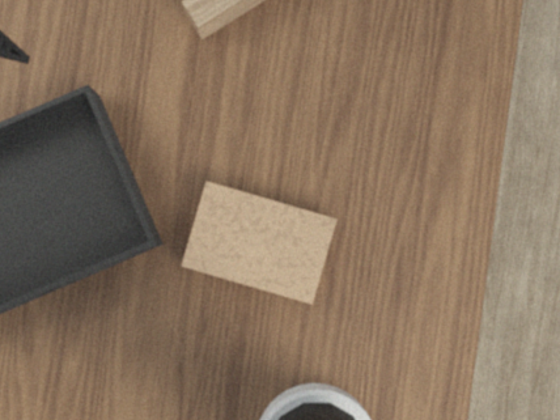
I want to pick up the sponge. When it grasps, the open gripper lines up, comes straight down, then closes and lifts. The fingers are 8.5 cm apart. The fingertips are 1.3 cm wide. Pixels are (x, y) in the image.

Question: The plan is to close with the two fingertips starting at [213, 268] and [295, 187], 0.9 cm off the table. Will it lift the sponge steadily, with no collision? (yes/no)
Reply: no
